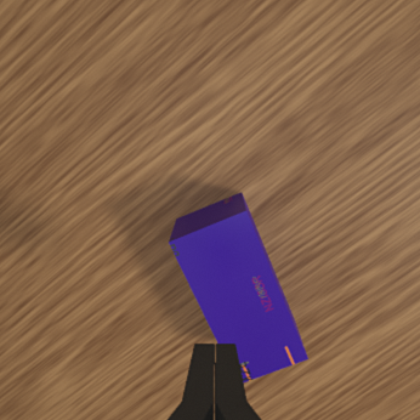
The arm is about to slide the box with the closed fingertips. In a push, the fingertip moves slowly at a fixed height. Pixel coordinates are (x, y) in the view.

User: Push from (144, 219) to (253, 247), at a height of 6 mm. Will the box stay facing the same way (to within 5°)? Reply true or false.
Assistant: false
